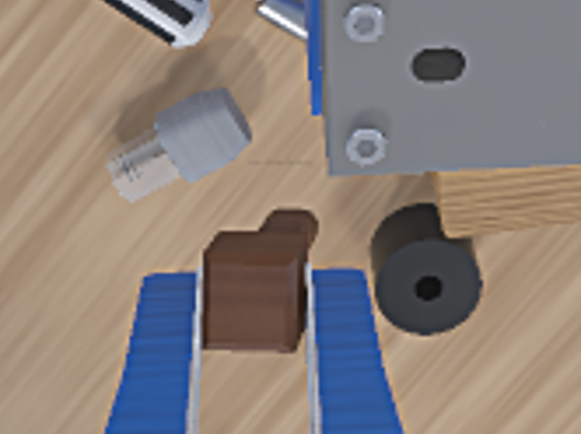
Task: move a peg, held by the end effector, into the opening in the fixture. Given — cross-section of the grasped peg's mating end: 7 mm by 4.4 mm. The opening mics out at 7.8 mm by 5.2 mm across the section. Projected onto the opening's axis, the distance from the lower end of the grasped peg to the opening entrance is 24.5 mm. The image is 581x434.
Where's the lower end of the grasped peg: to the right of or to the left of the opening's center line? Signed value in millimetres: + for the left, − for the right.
22.7

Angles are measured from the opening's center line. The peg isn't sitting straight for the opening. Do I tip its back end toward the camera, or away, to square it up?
Away

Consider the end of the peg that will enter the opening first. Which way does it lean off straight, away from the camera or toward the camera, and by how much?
Away from the camera, 21°

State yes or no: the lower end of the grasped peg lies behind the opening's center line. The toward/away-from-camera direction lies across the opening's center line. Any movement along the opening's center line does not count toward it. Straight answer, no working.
Yes

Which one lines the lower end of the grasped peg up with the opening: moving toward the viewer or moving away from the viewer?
Toward
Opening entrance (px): x=438, y=65
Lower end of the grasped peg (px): x=291, y=226
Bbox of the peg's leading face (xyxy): [264, 208, 318, 244]
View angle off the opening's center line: 26 degrees
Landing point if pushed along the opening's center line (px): x=288, y=135
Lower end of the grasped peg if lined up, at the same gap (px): x=460, y=148
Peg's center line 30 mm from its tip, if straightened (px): x=297, y=374
